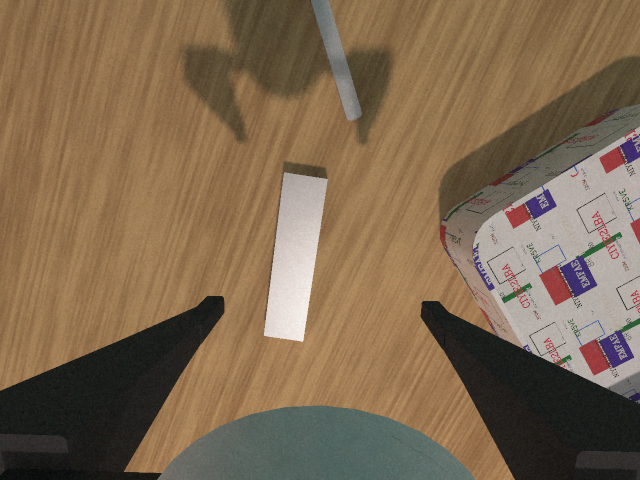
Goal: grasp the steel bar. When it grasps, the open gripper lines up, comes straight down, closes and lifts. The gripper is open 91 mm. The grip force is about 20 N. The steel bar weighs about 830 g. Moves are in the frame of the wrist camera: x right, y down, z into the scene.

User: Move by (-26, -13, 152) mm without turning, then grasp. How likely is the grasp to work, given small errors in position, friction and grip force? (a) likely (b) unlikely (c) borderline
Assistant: a

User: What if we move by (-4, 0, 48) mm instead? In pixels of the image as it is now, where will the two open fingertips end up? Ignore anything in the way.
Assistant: (241, 288) and (388, 292)

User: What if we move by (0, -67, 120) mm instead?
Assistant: (267, 196) and (375, 198)
